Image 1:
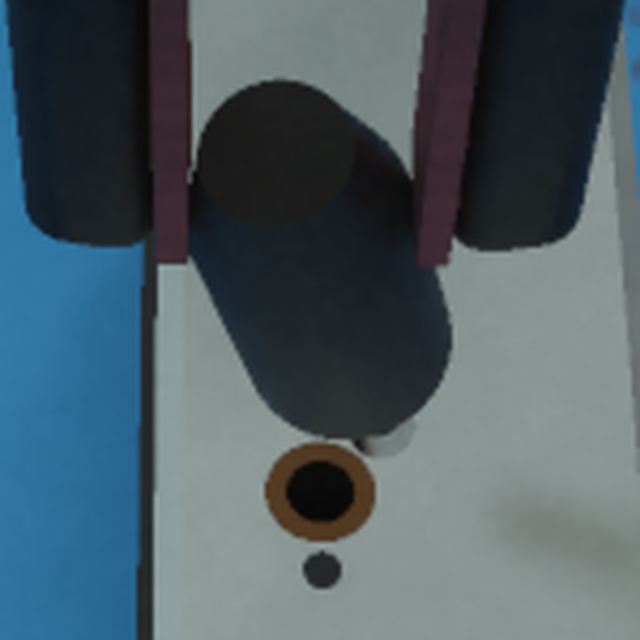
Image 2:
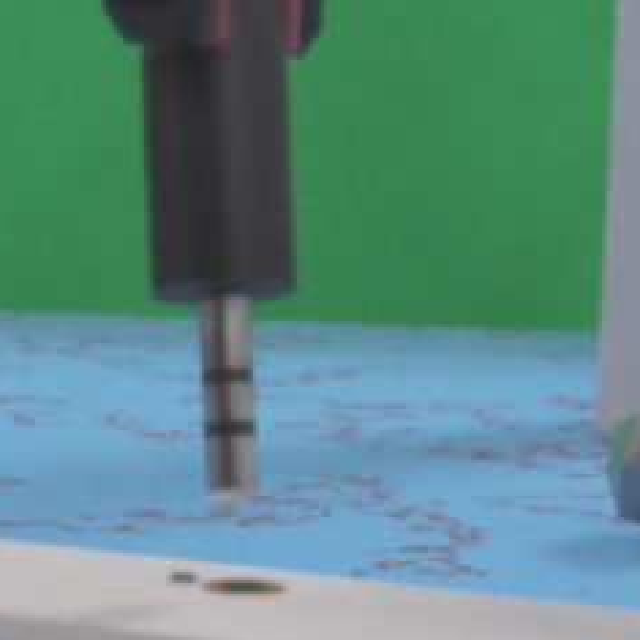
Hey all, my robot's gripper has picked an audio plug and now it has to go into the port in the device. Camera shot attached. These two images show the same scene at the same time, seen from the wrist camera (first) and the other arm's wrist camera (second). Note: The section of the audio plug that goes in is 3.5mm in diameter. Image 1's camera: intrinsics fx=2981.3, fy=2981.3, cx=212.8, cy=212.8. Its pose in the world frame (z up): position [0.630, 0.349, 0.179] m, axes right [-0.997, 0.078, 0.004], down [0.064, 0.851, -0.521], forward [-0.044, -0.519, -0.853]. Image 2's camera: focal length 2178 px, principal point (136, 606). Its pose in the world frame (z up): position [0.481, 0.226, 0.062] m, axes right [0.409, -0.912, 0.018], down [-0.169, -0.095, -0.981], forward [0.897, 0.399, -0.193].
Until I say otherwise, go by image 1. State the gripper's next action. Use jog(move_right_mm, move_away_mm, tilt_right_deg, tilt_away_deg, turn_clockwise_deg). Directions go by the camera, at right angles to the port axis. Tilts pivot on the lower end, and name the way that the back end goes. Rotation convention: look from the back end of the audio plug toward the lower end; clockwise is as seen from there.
jog(-2.9, -0.8, 9, 10, 0)
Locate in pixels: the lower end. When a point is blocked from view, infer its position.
(382, 429)
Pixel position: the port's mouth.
(320, 492)
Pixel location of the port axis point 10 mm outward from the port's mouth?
(327, 404)
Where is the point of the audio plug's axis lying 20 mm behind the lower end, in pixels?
(331, 296)
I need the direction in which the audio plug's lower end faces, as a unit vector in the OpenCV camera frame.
[0.17, 0.37, 0.91]
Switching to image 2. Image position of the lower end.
(232, 500)
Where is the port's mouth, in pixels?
(243, 587)
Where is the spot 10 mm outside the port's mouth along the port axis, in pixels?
(247, 442)
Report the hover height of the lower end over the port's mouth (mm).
6.4 mm
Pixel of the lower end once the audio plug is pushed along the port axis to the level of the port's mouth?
(230, 594)
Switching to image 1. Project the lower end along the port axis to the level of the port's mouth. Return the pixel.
(376, 484)
